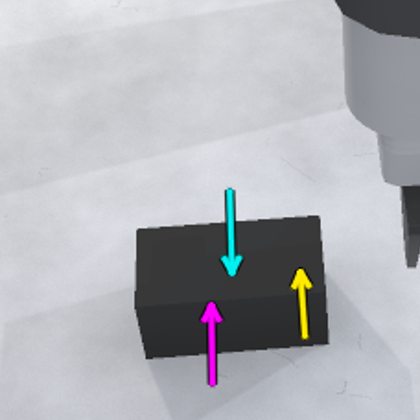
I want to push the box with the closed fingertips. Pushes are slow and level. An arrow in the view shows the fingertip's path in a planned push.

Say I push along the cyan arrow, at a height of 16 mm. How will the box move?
It slides along with almost no turn.
